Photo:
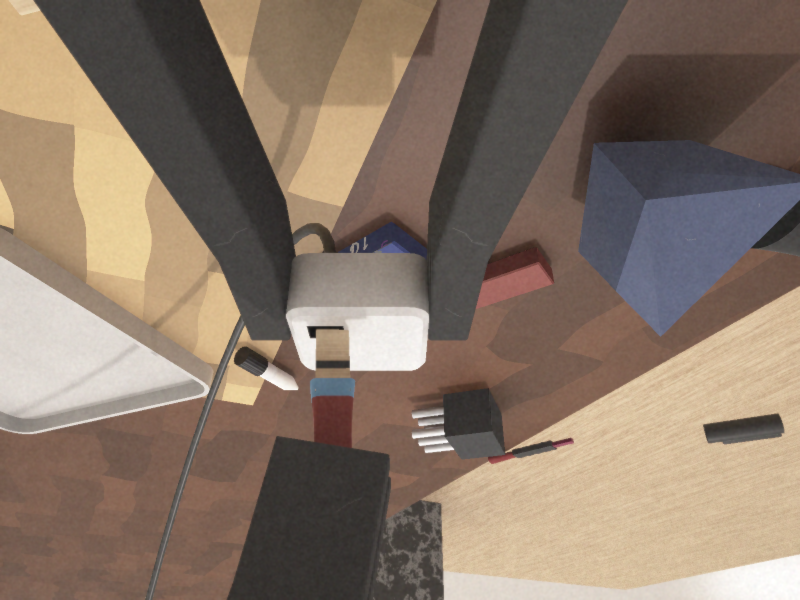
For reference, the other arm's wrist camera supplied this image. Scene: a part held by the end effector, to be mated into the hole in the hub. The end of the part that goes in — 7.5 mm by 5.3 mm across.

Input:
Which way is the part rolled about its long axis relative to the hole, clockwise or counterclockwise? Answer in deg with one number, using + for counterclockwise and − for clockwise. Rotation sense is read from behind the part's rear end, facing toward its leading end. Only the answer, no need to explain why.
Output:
-7.0

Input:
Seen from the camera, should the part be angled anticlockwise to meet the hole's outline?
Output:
Yes

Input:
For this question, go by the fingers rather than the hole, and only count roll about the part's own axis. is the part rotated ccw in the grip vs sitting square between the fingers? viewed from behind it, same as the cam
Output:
no

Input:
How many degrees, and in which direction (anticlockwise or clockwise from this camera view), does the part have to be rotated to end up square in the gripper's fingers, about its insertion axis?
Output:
7.2°, anticlockwise

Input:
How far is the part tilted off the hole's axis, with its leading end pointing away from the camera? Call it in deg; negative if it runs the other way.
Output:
5.4

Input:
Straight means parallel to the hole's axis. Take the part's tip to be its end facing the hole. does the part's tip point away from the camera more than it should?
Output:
yes

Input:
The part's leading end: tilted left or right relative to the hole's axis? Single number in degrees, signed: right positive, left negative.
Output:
-3.4

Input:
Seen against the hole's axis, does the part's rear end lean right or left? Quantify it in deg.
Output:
right, 3.4°

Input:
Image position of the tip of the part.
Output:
(332, 335)

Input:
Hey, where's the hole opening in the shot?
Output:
(326, 332)

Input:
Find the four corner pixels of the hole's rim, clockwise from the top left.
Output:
(306, 325), (343, 325), (345, 338), (309, 338)

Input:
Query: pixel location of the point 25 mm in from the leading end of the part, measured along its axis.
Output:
(332, 437)

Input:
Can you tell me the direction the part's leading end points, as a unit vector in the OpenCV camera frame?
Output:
[-0.07, -0.81, 0.58]

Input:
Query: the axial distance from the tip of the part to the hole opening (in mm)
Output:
1 mm

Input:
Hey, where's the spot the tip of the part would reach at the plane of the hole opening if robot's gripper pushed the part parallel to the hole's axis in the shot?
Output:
(332, 332)
